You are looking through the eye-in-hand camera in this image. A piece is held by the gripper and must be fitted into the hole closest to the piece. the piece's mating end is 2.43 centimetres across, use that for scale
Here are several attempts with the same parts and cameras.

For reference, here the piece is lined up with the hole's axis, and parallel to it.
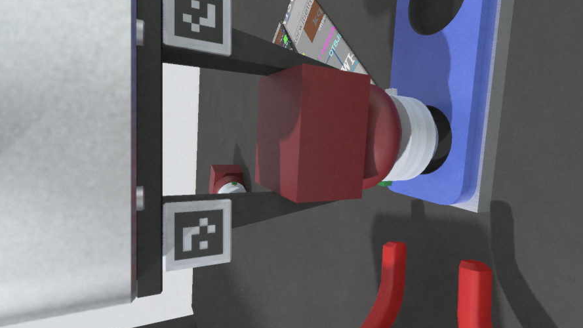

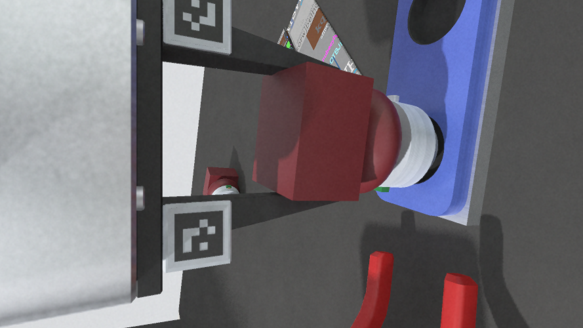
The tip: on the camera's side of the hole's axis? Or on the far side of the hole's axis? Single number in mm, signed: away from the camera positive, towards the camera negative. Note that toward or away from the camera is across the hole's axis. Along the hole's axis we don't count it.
0.0
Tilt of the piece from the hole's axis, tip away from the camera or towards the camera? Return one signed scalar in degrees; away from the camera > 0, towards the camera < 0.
0
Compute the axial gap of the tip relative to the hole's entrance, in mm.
0.2 mm

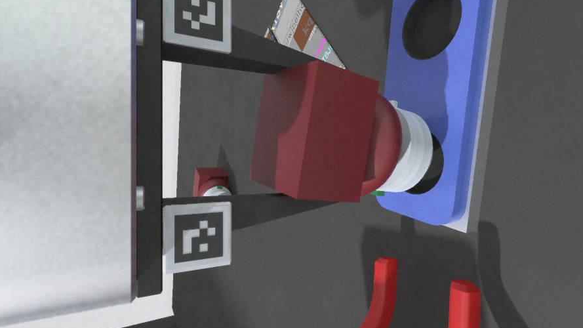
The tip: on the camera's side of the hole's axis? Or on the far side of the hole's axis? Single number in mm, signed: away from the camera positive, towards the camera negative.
-1.5
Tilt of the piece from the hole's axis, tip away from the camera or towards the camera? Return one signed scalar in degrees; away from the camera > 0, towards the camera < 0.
1
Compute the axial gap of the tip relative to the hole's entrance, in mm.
5.2 mm

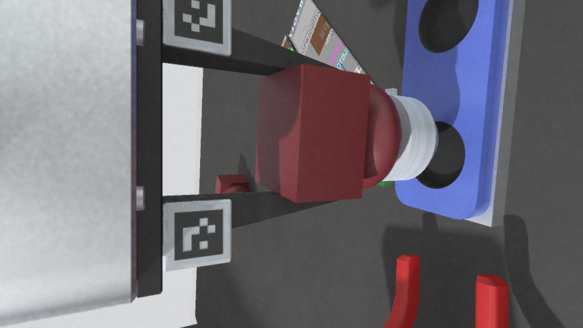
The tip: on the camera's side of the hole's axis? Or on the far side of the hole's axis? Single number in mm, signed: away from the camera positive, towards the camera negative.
1.3
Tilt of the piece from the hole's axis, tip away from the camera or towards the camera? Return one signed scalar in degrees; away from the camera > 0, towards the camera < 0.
0
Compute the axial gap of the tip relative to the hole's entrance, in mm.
10.7 mm

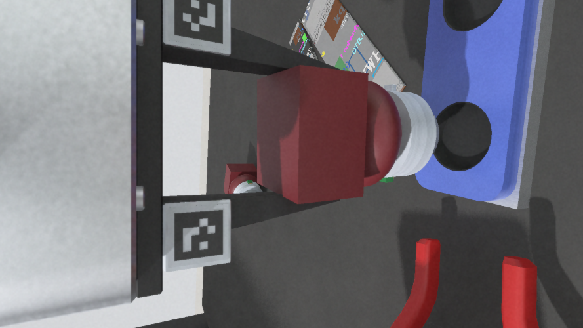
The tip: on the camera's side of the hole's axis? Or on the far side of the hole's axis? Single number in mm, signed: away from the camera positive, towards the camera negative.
7.0
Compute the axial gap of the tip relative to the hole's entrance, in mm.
16.9 mm

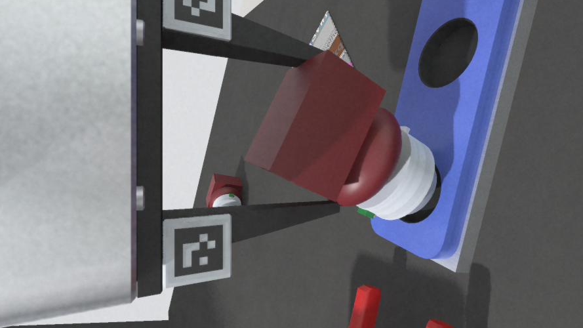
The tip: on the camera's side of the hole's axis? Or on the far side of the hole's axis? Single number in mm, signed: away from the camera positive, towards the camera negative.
-3.7
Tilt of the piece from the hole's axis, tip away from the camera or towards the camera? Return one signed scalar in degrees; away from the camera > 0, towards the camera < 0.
-3
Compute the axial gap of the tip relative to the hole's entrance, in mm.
3.8 mm
